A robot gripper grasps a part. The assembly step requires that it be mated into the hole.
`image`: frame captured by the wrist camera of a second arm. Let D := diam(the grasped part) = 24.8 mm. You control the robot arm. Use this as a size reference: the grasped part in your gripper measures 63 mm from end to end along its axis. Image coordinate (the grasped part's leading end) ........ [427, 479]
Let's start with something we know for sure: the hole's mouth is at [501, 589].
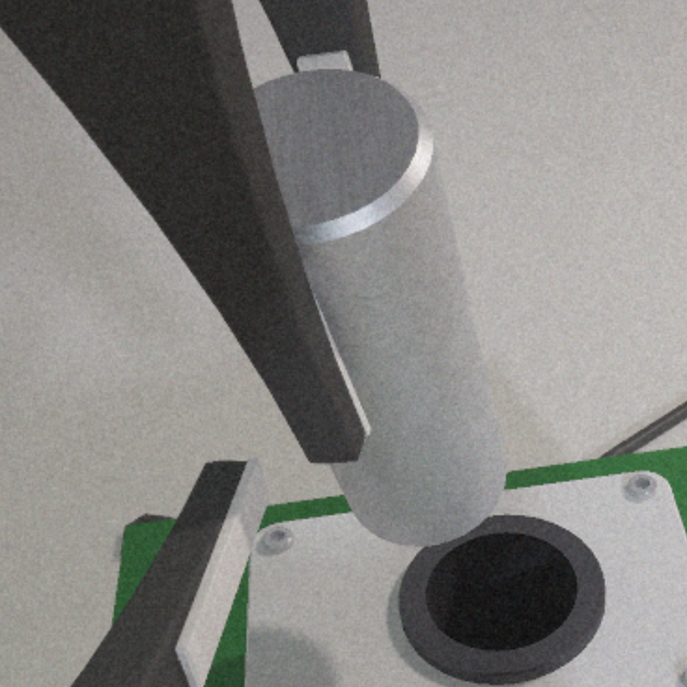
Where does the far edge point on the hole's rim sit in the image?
[491, 533]
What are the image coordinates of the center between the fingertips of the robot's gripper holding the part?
[373, 349]
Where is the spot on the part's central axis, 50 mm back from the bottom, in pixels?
[342, 238]
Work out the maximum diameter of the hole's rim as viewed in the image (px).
152 px
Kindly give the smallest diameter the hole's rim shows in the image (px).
117 px
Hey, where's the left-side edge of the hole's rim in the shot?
[426, 601]
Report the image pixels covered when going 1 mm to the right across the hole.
5.8
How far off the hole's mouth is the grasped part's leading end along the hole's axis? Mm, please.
25.7 mm
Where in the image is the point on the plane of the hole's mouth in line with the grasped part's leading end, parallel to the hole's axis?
[448, 585]
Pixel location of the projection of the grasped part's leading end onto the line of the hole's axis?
[487, 483]
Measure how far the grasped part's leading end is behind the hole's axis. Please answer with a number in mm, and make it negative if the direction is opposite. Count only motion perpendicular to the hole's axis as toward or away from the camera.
2.8
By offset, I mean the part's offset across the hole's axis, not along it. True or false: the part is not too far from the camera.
False
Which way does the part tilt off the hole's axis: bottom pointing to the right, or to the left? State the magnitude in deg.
right, 4°
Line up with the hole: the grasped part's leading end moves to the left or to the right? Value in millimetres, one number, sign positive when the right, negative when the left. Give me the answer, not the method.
9.0
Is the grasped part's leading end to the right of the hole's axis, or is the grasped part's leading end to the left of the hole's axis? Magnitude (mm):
left, 9.0 mm
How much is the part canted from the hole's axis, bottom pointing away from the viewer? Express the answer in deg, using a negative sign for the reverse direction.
12
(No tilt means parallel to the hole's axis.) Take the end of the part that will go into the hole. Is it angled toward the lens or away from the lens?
Away from the lens
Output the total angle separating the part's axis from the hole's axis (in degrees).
13°
